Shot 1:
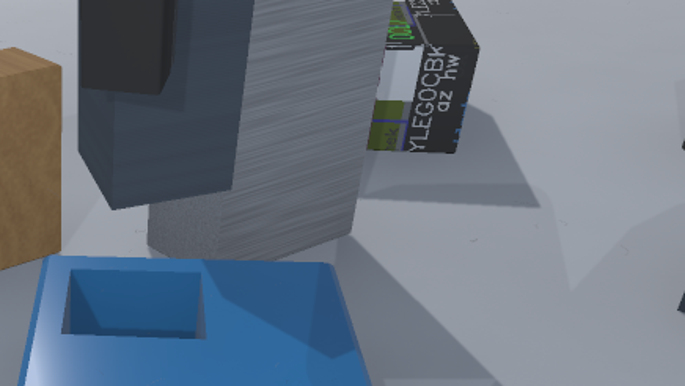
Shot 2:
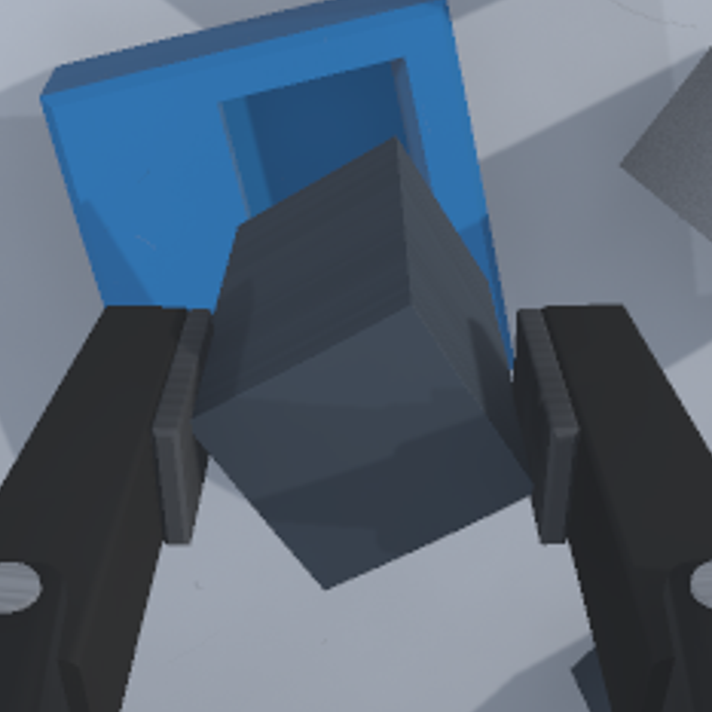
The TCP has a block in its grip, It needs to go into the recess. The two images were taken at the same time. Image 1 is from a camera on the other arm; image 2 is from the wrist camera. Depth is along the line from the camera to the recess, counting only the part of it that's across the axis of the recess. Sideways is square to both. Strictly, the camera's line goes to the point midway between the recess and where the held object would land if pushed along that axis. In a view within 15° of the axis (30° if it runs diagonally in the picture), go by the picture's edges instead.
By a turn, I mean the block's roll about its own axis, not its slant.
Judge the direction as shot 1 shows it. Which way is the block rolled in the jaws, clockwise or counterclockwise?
Counterclockwise

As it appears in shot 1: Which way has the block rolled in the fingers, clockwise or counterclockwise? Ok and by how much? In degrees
31 degrees counterclockwise

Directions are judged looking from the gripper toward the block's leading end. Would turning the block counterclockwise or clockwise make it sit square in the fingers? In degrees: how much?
31 degrees clockwise

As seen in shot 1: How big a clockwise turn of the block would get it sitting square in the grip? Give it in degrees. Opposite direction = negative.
31
